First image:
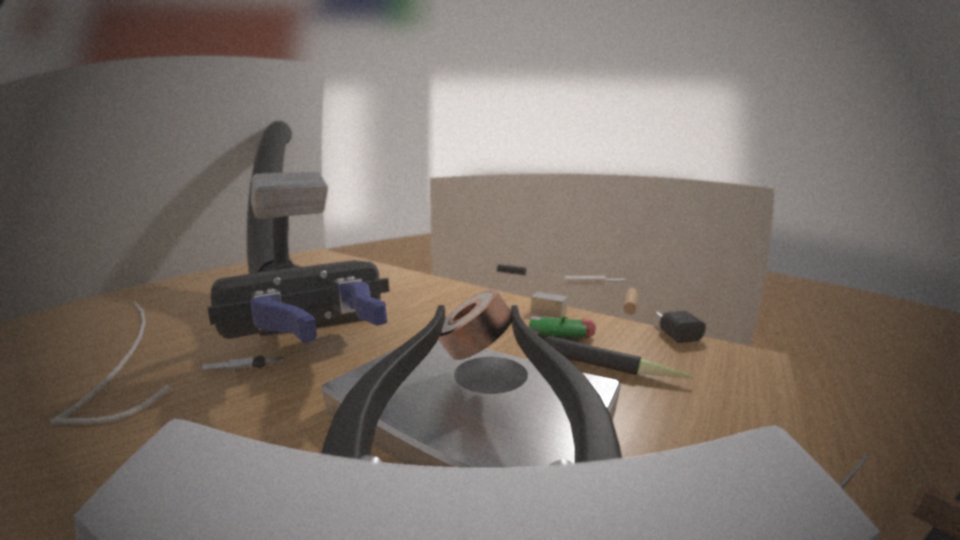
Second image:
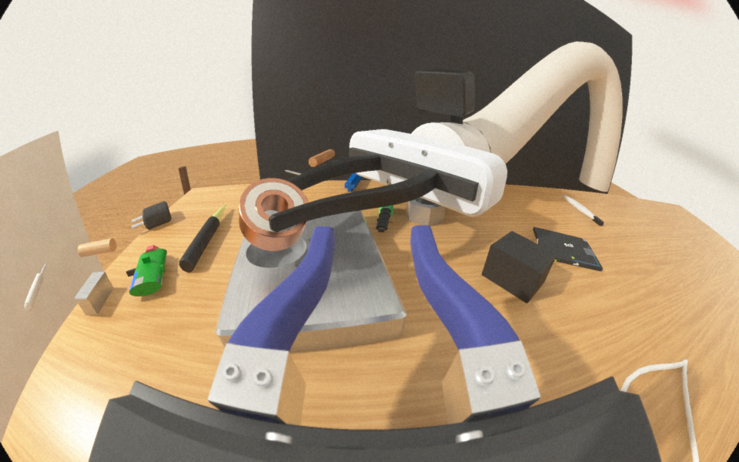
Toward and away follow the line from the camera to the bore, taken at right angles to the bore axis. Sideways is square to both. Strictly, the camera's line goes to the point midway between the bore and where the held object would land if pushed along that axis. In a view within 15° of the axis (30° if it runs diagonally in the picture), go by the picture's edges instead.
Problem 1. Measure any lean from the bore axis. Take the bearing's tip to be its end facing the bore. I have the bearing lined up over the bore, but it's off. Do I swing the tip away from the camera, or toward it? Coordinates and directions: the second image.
Toward the camera.
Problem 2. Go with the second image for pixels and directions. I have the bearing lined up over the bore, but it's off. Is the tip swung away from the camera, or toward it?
Away from the camera.
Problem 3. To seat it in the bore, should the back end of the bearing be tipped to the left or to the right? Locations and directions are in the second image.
left
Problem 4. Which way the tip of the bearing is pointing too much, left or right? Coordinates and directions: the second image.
It points too much to the left.
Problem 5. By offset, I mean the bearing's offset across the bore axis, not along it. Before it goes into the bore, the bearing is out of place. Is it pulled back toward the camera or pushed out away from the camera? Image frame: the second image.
Pulled back
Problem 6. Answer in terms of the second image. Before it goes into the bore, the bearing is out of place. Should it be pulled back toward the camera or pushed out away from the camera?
Pushed out
